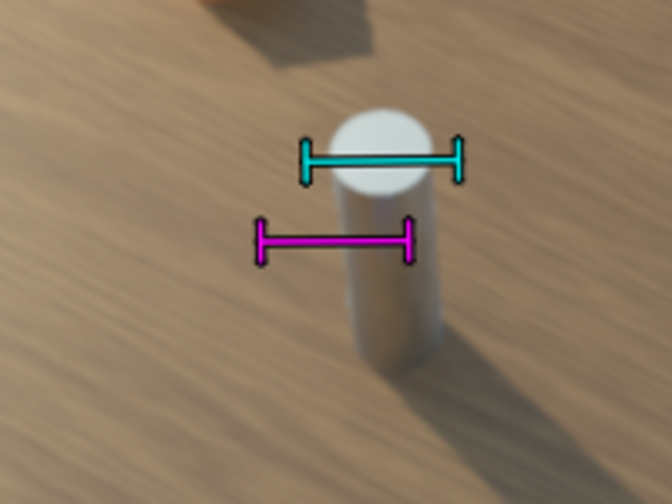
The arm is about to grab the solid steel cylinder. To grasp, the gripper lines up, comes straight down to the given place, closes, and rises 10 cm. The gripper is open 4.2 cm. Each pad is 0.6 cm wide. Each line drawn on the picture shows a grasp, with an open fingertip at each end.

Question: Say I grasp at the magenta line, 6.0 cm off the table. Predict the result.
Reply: A finger hits the solid steel cylinder on the way in.
